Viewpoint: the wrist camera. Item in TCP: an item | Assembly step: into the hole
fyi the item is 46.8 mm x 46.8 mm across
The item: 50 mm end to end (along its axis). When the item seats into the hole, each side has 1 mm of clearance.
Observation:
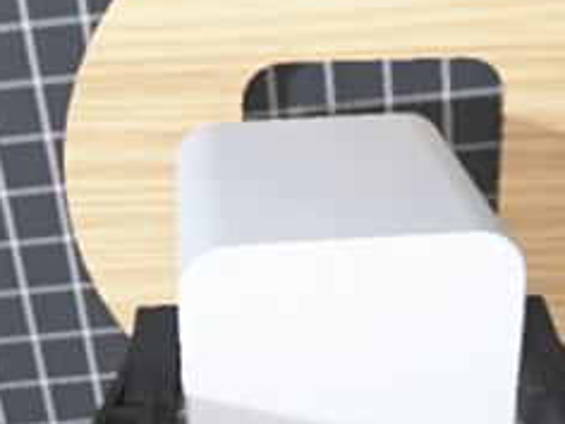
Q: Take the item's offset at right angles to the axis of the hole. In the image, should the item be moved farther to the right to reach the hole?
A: Yes
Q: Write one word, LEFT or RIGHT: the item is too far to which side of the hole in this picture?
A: LEFT
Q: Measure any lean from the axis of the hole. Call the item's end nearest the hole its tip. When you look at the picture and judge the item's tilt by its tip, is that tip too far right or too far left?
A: The tip is too far left.
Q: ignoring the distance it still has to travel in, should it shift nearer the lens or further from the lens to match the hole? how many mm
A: nearer the lens, 3.6 mm
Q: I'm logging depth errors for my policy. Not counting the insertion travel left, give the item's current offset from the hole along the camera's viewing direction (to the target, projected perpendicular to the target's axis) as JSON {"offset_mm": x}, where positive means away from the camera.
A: {"offset_mm": 3.6}
